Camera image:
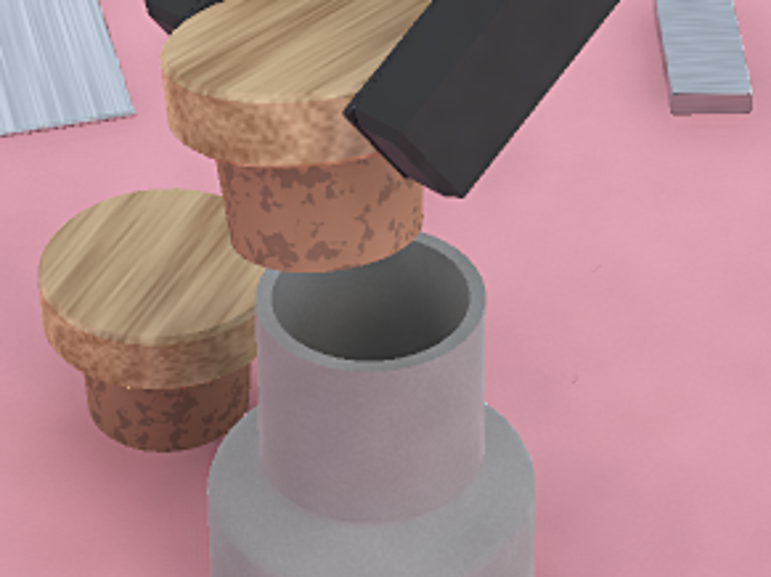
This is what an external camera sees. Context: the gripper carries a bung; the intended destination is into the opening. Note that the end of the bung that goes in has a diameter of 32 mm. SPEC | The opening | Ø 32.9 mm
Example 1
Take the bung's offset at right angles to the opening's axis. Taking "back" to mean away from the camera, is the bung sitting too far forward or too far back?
too far forward
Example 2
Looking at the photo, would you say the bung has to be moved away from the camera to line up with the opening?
Yes
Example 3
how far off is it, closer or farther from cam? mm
closer, 19.0 mm
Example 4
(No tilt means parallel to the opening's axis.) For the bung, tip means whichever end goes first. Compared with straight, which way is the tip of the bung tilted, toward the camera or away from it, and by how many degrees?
Toward the camera, 11.8°
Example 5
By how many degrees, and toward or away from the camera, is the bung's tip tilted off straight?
11.8 degrees, toward the camera.
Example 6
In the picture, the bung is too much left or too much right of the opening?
Too much left
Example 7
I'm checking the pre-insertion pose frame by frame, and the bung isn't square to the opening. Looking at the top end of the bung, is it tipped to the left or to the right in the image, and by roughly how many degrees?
To the left, about 4.9°
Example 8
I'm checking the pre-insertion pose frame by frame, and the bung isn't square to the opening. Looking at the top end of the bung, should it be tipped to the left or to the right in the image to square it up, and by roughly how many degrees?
To the right, about 4.9°
